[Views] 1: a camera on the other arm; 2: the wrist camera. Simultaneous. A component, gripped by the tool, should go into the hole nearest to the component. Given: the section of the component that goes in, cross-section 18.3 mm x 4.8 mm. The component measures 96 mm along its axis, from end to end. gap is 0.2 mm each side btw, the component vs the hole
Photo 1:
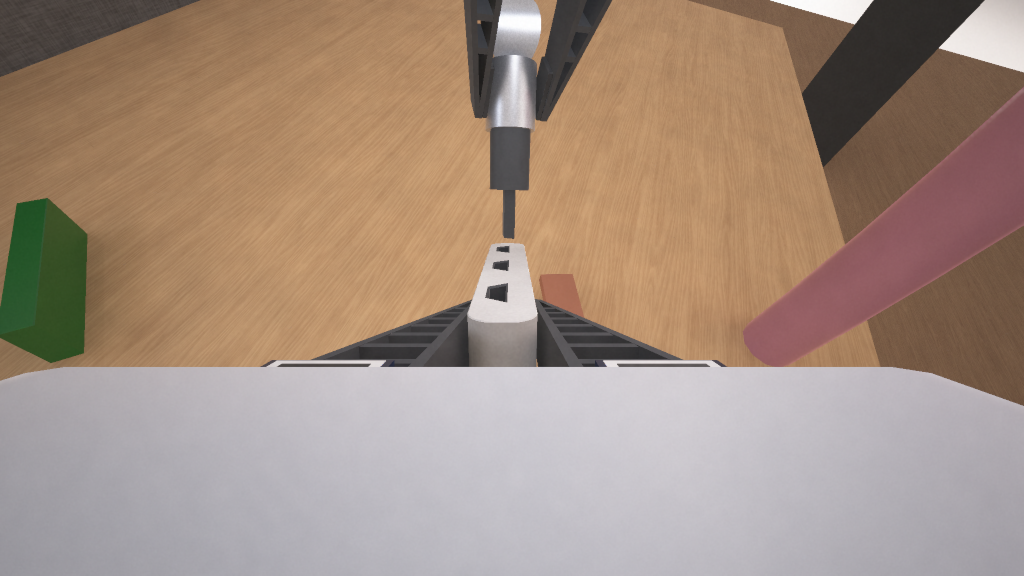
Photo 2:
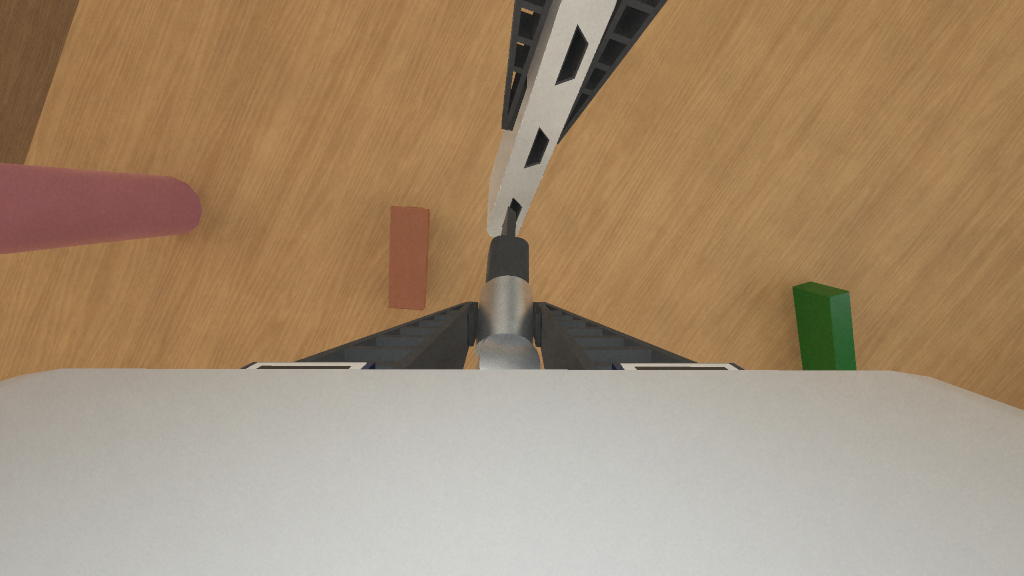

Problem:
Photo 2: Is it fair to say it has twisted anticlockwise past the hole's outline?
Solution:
Yes

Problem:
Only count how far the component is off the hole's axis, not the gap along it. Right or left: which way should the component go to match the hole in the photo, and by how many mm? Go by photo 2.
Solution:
Right, 2 mm

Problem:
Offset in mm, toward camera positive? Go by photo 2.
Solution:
2 mm

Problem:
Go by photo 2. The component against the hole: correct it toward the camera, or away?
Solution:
away

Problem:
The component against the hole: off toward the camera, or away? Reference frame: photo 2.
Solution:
toward the camera
